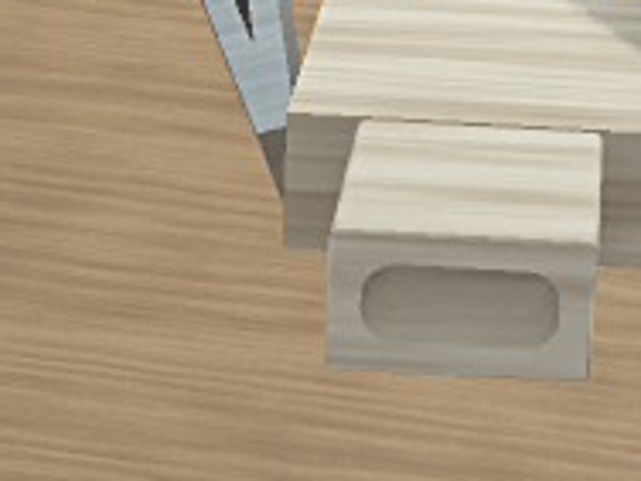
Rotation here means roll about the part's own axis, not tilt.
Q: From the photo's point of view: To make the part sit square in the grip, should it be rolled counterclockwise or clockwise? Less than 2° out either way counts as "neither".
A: Counterclockwise
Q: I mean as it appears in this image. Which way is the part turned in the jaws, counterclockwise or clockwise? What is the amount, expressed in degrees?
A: 16° clockwise
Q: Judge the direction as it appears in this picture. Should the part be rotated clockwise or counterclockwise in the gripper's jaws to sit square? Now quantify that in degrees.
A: 16° counterclockwise
